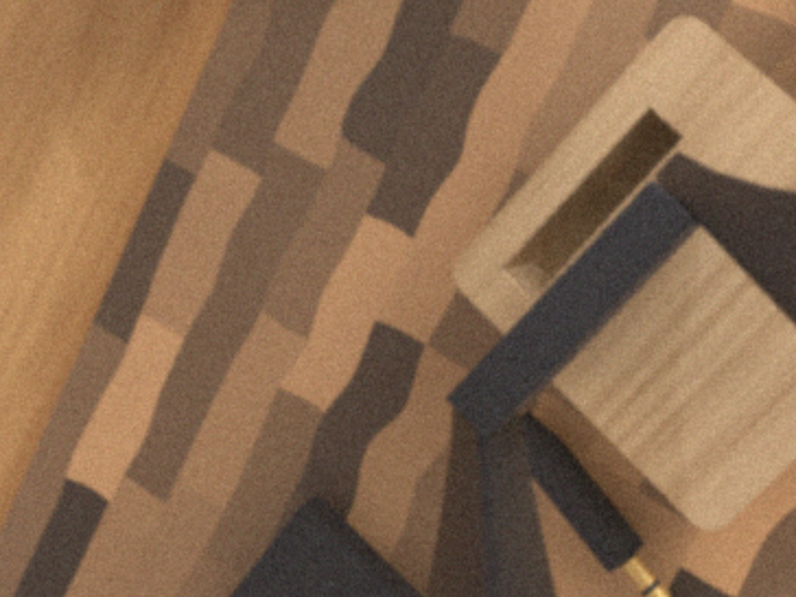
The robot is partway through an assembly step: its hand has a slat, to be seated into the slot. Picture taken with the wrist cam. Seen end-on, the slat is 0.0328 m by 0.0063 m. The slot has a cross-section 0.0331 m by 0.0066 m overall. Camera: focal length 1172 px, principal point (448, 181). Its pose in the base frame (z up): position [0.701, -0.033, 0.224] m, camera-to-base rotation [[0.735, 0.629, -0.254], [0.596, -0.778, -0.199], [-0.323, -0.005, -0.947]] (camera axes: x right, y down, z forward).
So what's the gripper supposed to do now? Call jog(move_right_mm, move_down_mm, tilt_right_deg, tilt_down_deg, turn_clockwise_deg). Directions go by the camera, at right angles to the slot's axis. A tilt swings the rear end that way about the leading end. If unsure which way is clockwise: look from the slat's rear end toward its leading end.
jog(-3.7, -11.9, -5, 2, 0)
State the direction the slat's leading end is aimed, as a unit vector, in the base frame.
[-0.05, -0.08, -1.00]
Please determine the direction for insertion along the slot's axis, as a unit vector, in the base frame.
[0.00, 0.00, -1.00]
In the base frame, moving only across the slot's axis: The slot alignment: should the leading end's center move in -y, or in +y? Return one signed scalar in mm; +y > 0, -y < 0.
7
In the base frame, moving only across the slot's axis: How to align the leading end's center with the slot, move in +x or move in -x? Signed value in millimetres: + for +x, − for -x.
-10
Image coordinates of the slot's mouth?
(589, 205)
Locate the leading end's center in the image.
(612, 286)
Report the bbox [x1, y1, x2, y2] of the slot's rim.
[502, 107, 682, 299]
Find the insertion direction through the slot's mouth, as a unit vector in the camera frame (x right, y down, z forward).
[0.32, 0.00, 0.95]
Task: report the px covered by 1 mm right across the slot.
6.6
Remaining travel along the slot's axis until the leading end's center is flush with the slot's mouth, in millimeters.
Hard to tell when looking along the axis: roughly 0 to 8 mm. A side view would help.
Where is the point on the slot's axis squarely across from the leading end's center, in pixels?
(587, 205)
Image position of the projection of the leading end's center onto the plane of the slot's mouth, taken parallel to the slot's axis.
(614, 285)
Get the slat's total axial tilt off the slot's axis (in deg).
5
